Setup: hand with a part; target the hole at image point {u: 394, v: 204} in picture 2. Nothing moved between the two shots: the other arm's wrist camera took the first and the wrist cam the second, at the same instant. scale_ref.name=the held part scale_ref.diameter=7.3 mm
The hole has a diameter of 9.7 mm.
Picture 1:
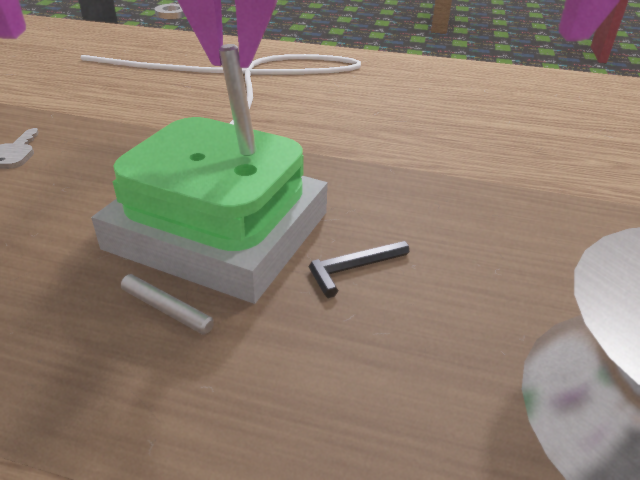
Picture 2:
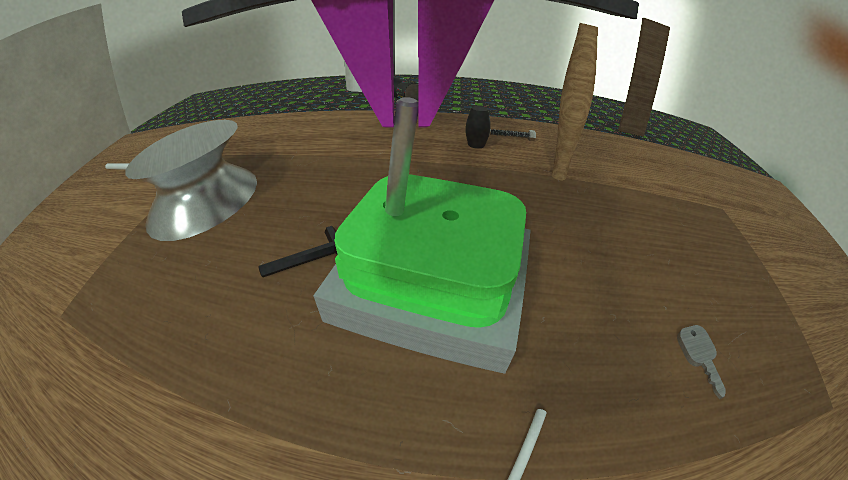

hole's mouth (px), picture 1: x=245, y=170
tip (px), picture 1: x=248, y=153
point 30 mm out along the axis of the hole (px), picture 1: x=241, y=102
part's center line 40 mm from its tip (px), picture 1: x=230, y=60
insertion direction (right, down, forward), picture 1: [-0.03, 0.79, 0.62]
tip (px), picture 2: x=394, y=212
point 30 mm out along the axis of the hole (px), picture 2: x=391, y=137
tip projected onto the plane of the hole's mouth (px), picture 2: x=394, y=217
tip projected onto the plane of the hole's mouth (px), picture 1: x=249, y=158

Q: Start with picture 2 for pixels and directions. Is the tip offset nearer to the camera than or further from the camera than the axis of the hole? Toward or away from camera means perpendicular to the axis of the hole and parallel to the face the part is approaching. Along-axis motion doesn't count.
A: nearer

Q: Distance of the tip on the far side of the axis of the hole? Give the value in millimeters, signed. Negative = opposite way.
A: -9

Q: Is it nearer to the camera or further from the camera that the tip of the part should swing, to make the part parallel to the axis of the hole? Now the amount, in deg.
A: nearer, 4 degrees

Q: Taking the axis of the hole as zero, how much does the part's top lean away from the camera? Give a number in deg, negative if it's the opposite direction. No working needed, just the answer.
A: -4

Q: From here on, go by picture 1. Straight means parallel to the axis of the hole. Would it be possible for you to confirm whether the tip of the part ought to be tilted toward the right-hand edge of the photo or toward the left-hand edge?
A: It ought to be tilted toward the left-hand edge.
